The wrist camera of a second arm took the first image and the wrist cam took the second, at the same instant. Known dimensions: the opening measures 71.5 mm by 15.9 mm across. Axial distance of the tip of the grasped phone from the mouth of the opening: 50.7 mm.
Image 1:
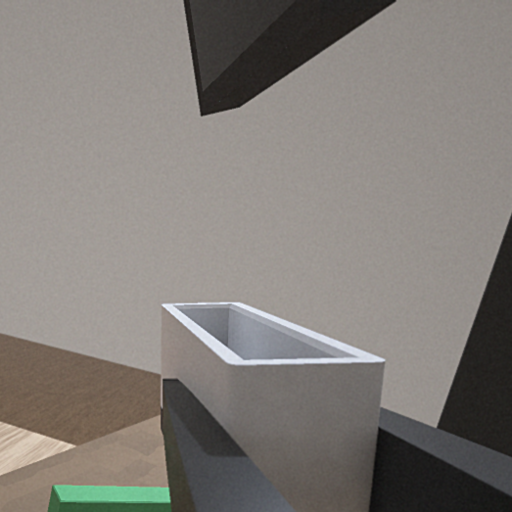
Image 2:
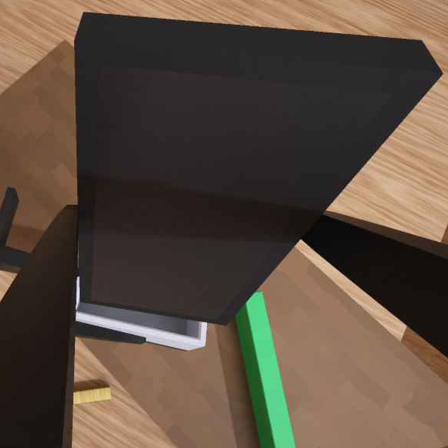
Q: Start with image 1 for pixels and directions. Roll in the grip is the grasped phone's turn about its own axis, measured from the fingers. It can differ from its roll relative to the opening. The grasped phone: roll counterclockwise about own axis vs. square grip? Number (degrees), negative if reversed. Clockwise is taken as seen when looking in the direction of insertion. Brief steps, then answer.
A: Across its leading end, its midline runs from x=241, y=83 to x=293, y=71
Square in the fingers, that would run from x=243, y=82 to x=291, y=72
So it's rolled about 9° clockwise
Answer: -9

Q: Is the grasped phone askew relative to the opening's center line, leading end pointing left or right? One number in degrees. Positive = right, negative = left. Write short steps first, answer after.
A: Leading end at x=267, y=77
10 mm back along its center line: x=261, y=22
If it were straight, that would be at x=270, y=22
The difference has a component of 9.2 px left
At about 5.35 px/mm, that's 9.2 / 5.35 = 1.7 mm
Its rear end leans asin(1.7 / 10) = 10° that way, so its leading end points right
Answer: 10

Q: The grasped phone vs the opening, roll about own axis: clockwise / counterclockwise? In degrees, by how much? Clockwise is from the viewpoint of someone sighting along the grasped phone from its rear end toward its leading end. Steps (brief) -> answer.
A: Across its leading end, its midline runs from x=241, y=83 to x=293, y=71
Matched to the opening, that would run from x=241, y=83 to x=293, y=70
So it's rolled about 2° counterclockwise
Answer: 2° counterclockwise

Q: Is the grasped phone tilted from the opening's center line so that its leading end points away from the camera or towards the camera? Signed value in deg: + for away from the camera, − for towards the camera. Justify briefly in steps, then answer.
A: If it were straight, the grasped phone would be seen about 106° from end-on
It's seen about 99° from end-on
Its rear end leans 106 - 99 = 7° towards the camera, so its leading end points away from the camera
Answer: 7

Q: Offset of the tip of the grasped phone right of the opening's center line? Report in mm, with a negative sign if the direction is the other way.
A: 4.2

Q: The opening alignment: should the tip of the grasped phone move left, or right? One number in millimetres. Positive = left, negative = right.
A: 4.2
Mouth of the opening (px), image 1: x=235, y=322
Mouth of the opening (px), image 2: x=138, y=310
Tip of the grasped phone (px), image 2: x=152, y=302
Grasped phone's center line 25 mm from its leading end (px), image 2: x=160, y=279
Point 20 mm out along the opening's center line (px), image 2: x=143, y=304
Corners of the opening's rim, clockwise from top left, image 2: x=81, y=284, x=200, y=310, x=198, y=338, x=75, y=310
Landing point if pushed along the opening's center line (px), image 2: x=137, y=318
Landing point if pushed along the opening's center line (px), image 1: x=255, y=322
